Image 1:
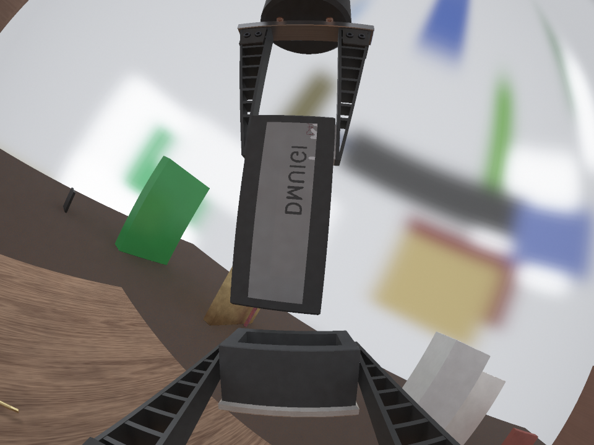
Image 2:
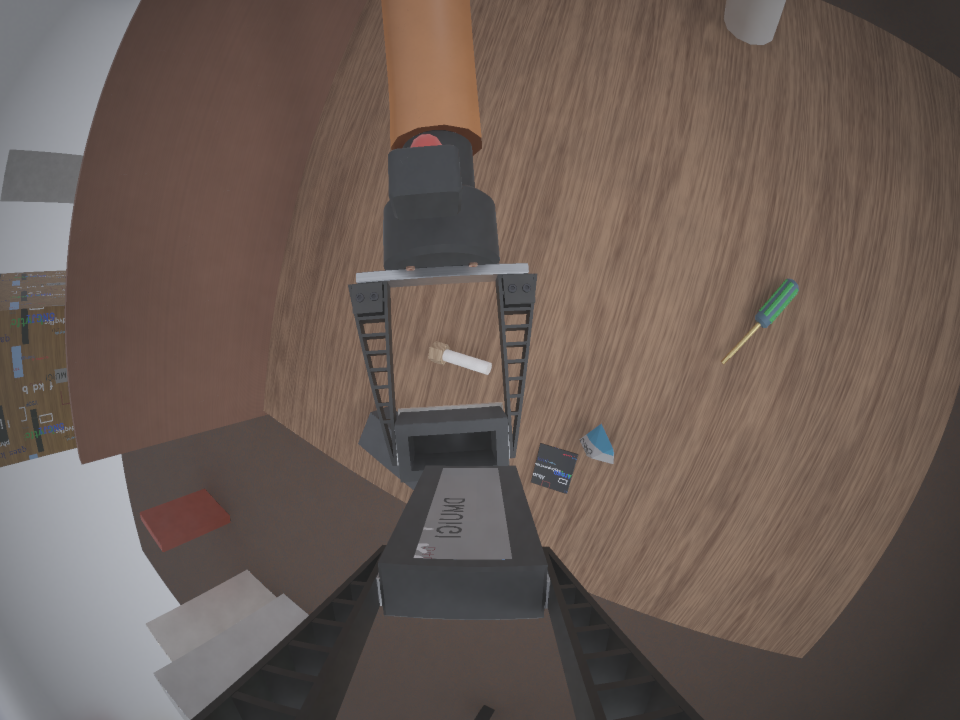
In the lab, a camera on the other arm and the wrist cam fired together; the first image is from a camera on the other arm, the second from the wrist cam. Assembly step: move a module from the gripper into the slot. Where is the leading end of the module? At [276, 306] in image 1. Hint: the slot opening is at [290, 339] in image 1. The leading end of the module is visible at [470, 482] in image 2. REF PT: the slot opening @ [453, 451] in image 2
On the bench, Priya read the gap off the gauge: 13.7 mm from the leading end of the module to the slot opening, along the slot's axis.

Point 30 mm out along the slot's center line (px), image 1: [291, 276]
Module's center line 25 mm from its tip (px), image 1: [280, 258]
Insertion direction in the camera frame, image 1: [-0.02, 0.99, -0.17]
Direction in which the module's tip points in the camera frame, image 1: [-0.09, 0.99, -0.07]
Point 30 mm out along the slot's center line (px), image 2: [454, 473]
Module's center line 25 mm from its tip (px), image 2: [469, 500]
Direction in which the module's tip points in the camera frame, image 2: [0.01, -0.02, 1.00]
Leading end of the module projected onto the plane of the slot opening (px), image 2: [469, 472]
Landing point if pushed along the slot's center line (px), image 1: [276, 331]

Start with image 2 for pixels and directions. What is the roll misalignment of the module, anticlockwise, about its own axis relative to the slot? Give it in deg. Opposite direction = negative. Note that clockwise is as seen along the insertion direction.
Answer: -3.1

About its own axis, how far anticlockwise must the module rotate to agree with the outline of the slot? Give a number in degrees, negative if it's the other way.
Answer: 3.1

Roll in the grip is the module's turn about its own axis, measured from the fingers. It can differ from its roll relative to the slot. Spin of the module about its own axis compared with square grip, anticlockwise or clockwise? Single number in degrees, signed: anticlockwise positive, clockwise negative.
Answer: 0.0

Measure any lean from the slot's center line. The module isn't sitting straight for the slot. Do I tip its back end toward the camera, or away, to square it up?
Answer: Away

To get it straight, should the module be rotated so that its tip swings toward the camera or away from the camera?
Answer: Toward the camera

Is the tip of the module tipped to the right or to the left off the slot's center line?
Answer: Right

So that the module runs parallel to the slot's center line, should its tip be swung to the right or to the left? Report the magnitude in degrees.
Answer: 4.3° left

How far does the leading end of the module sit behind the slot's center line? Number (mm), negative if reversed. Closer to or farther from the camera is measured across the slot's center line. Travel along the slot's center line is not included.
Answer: 12.7

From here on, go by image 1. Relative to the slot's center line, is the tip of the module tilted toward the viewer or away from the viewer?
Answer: Away

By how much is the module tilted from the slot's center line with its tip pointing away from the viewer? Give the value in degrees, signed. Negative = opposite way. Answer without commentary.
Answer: 5.8

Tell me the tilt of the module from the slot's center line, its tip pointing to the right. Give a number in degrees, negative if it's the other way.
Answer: -4.1

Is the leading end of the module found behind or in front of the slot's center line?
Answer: Behind

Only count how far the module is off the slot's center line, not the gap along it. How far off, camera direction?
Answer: 13.0 mm too far from the camera.
